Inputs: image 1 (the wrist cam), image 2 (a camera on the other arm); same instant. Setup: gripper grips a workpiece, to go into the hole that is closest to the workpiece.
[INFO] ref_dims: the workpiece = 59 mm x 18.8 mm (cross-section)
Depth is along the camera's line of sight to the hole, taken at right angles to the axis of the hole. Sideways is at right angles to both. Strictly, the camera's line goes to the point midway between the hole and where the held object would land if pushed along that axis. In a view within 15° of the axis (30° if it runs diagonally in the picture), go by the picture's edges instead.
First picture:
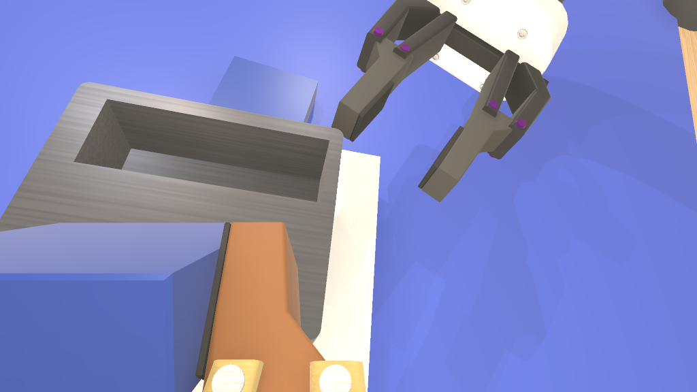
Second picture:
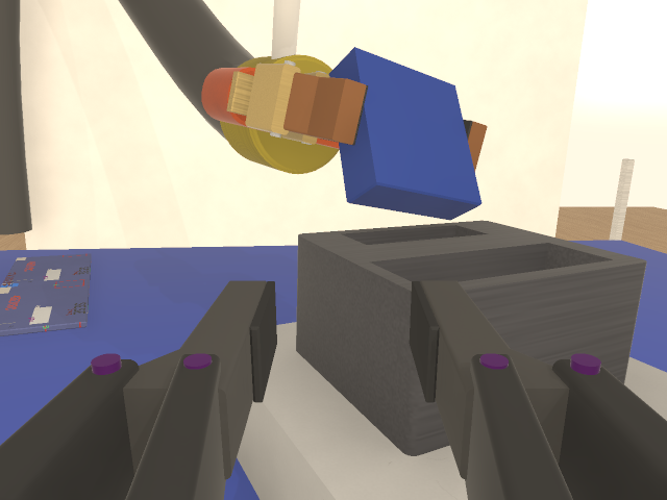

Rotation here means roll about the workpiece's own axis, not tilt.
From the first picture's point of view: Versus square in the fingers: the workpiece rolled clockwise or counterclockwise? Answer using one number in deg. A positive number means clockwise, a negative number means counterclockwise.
0.0
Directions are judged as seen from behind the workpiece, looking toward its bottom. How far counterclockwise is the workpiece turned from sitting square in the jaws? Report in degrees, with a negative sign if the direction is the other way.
0.0
